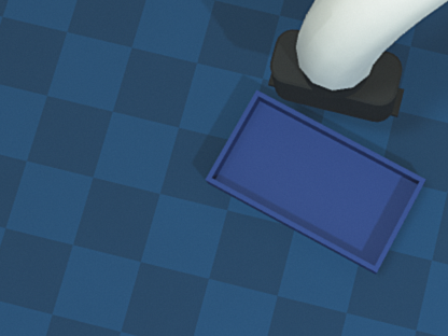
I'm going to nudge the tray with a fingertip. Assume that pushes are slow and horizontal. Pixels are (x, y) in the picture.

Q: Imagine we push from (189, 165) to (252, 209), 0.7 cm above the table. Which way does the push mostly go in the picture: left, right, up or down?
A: right

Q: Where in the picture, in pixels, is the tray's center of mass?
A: (315, 182)

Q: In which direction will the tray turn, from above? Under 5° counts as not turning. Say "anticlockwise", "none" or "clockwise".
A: anticlockwise
